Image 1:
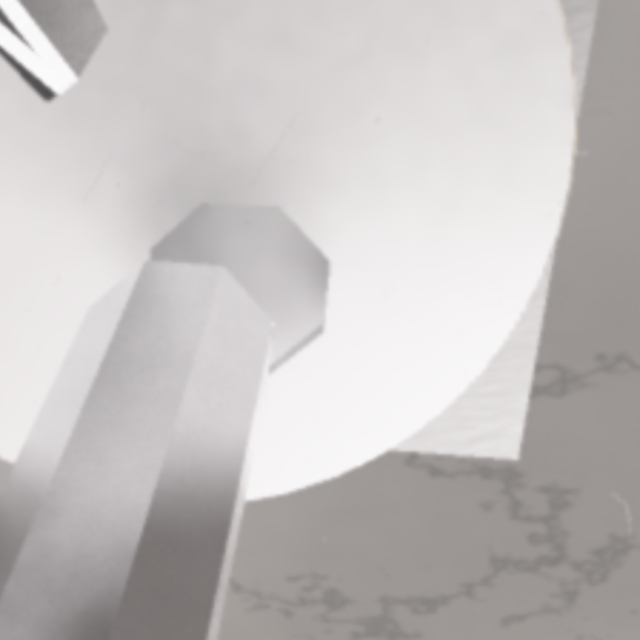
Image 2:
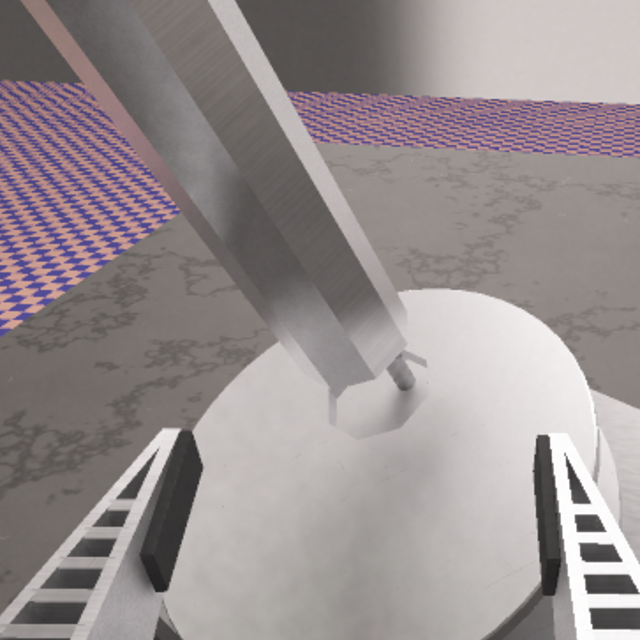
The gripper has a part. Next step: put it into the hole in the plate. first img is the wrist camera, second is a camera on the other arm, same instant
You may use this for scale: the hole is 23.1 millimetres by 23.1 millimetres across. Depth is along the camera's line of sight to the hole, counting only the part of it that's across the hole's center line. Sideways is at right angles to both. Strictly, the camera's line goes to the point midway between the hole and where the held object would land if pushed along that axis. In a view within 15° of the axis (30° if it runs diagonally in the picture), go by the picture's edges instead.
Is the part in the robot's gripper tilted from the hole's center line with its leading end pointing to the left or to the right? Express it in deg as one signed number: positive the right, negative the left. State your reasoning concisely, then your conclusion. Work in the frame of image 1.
Leading end at (179, 345)
50 mm back along its center line: (106, 565)
If it were straight, that would be at (106, 565)
The difference has a component of 0.0 px to the right
At about 10.89 px/mm, that's 0.0 / 10.89 = 0.0 mm
Its back end leans asin(0.0 / 50) = 0° that way
So: 0
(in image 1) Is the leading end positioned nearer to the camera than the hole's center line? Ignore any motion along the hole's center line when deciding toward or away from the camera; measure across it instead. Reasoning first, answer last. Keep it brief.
Image 1: leading end at (179, 345), hole at (235, 292)
Image 2: leading end at (358, 346), hole at (377, 391)
Let g be the gap along the axis, d the offset away from image 1's camera, and s the offset to the right in image 1
s ≈ -4.7 mm
In image 1 it looks 7.6 mm out along the axis: 0.38 g + 0.92 d + 0.03 s = 7.6
In image 2 it looks 9.4 mm out along the axis: 0.71 g + 0.1 d + 0.69 s = 9.4
Solving: g = 17.6 mm, d = 1.1 mm
So: No
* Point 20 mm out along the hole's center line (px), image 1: (217, 356)
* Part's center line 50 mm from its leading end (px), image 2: (219, 133)
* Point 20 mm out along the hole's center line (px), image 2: (337, 330)
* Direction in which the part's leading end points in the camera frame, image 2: [0.32, 0.57, 0.76]
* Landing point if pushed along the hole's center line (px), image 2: (392, 399)
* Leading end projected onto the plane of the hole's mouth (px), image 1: (197, 290)
